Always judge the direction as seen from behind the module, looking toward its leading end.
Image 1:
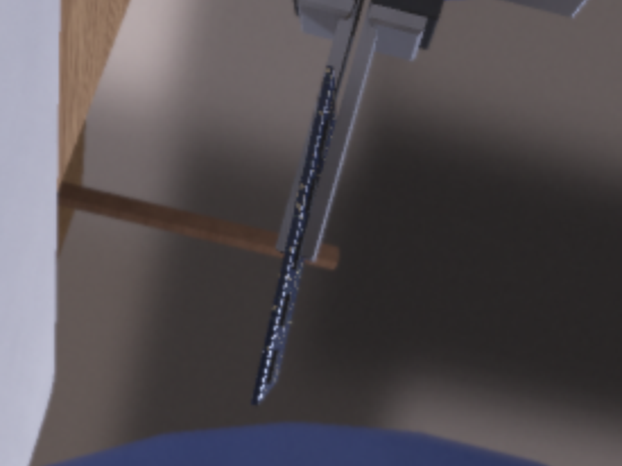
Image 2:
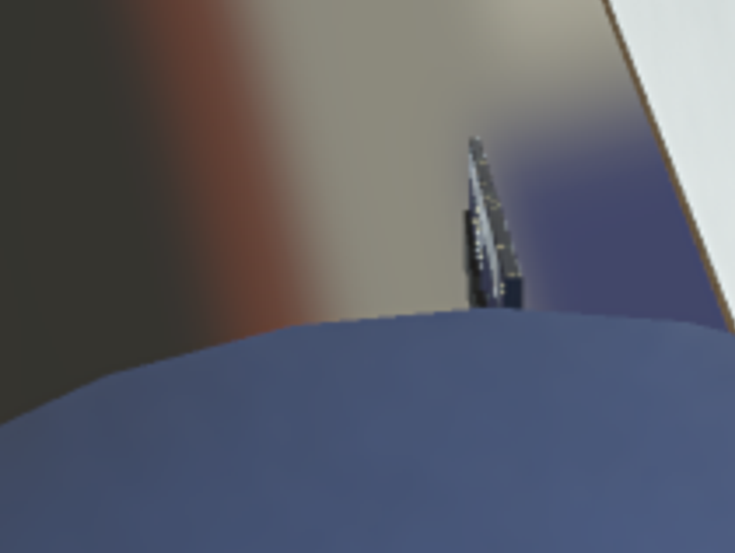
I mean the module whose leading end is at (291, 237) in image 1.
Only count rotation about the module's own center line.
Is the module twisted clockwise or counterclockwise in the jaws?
clockwise
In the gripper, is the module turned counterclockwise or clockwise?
clockwise
